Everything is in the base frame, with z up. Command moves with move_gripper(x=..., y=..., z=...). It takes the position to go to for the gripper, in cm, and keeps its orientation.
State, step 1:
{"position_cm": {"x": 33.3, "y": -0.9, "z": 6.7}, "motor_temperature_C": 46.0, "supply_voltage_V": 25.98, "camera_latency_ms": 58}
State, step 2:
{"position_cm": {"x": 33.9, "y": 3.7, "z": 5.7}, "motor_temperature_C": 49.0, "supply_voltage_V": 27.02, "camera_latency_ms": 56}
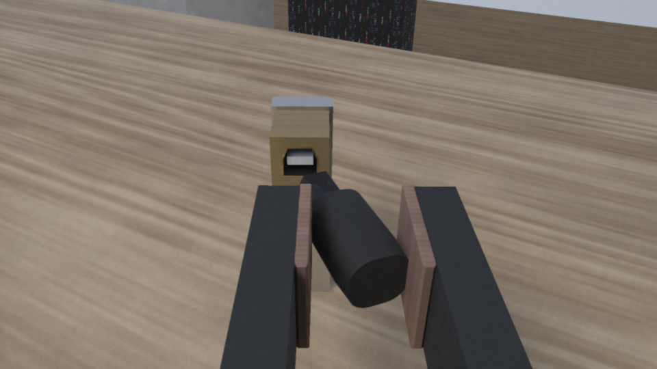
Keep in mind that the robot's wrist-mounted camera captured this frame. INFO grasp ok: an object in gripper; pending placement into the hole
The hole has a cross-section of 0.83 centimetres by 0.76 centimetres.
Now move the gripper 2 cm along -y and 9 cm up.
move_gripper(x=33.9, y=1.7, z=14.7)
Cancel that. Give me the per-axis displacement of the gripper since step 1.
{"x": 0.6, "y": 4.6, "z": -1.0}
